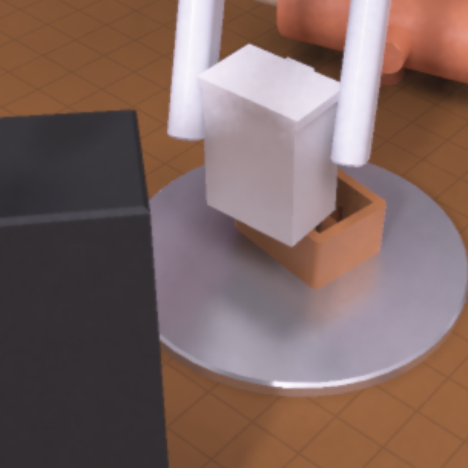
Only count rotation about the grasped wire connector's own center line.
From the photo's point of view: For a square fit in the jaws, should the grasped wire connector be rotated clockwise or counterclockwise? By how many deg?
counterclockwise, 24 deg
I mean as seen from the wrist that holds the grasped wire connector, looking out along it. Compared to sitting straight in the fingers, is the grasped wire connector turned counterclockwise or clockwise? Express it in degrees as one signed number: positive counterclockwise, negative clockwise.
-24
